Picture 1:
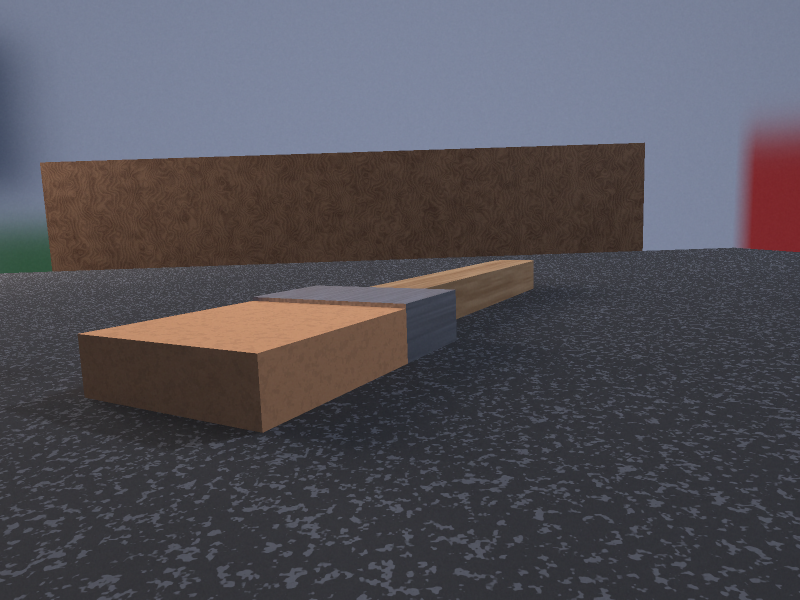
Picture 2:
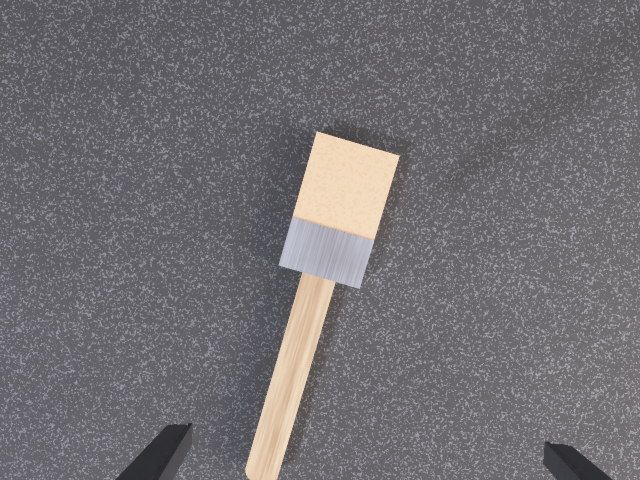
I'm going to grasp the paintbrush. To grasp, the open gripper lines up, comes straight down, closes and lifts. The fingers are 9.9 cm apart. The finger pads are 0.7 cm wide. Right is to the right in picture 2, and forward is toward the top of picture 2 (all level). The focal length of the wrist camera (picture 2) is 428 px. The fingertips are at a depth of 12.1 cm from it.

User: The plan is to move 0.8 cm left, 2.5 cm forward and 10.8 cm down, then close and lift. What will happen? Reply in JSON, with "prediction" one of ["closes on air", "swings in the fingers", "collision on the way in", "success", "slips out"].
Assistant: {"prediction": "success"}
